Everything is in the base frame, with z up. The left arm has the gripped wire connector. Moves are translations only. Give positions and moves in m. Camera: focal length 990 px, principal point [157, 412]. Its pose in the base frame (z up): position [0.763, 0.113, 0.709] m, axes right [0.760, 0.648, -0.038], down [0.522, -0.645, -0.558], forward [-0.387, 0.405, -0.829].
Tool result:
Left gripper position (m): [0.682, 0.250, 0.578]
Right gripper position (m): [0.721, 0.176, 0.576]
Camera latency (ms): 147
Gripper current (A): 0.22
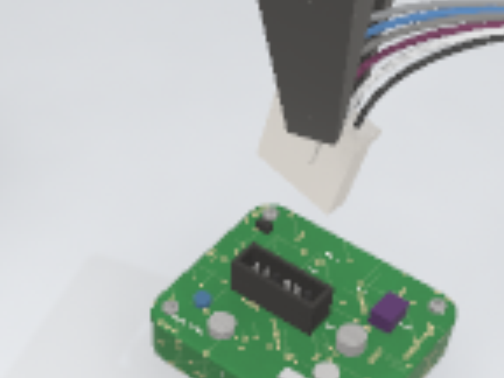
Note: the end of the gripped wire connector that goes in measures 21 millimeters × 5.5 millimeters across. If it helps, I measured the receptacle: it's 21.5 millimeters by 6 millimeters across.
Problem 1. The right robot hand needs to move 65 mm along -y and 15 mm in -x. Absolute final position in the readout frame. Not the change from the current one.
[0.706, 0.111, 0.576]
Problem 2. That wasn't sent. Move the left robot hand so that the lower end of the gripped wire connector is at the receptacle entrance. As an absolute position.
[0.681, 0.248, 0.549]
